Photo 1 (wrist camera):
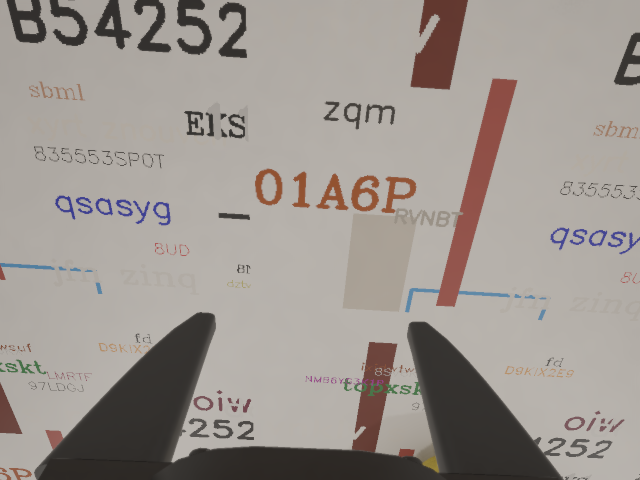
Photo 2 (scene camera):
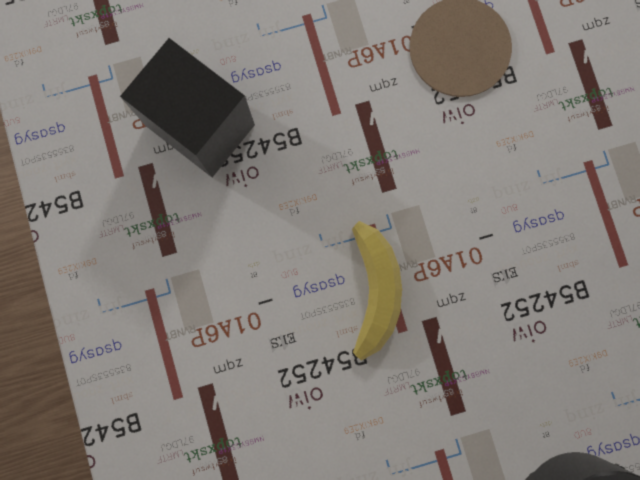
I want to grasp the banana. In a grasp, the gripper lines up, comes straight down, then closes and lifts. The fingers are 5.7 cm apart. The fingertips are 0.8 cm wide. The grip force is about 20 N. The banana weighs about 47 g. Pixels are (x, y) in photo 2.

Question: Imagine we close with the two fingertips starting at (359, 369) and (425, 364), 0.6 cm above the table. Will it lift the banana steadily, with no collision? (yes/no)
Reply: no
